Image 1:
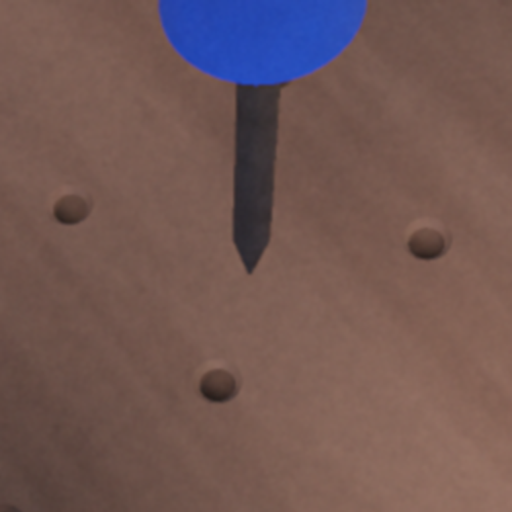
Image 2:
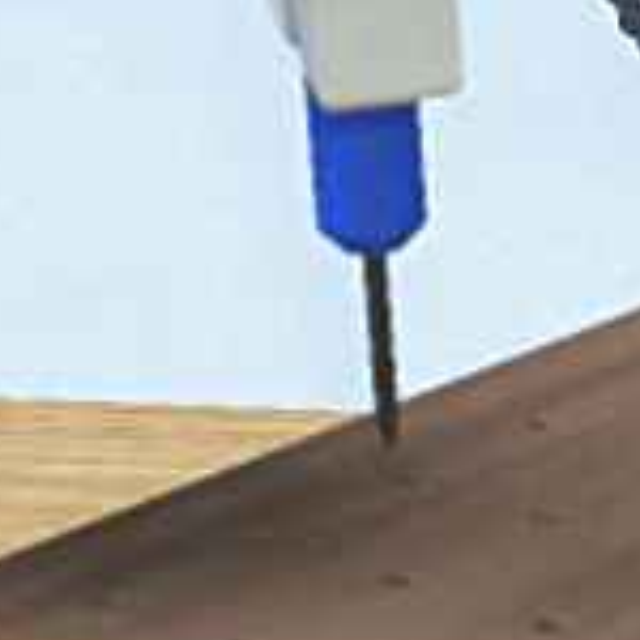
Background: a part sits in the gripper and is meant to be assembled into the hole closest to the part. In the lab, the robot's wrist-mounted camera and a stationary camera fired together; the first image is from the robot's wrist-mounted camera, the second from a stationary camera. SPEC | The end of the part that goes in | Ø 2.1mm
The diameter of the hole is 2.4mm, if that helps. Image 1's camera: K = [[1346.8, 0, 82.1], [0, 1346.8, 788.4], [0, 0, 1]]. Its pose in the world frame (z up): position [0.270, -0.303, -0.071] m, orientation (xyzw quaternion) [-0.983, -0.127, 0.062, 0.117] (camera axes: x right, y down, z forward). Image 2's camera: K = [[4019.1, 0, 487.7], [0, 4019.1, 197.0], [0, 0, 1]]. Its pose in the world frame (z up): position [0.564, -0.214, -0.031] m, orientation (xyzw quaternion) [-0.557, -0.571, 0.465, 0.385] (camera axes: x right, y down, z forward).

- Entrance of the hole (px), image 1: (217, 381)
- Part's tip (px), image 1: (249, 272)
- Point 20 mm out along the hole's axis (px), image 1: (219, 171)
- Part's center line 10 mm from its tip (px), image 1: (255, 146)
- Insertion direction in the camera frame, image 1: [0.09, 0.25, 0.97]
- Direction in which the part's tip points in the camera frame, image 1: [0.09, 0.26, 0.96]
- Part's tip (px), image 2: (389, 450)
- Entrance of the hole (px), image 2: (402, 579)
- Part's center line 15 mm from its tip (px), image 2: (375, 272)
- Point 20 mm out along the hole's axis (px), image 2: (381, 347)
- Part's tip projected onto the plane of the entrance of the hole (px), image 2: (402, 587)
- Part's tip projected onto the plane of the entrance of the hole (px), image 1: (244, 384)
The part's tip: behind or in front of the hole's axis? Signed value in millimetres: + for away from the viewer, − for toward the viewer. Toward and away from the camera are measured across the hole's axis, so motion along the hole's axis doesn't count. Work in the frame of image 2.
-1.8
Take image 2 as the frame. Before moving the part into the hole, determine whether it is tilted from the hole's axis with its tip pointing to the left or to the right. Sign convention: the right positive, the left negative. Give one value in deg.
-0.6
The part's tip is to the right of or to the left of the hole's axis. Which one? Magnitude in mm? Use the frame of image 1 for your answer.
1.8 mm right
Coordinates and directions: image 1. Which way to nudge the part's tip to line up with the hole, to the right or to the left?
Left
